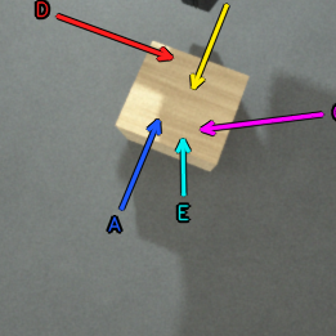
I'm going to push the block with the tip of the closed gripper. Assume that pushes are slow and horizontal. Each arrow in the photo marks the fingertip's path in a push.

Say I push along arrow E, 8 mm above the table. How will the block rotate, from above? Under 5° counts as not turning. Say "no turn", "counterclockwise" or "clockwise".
no turn
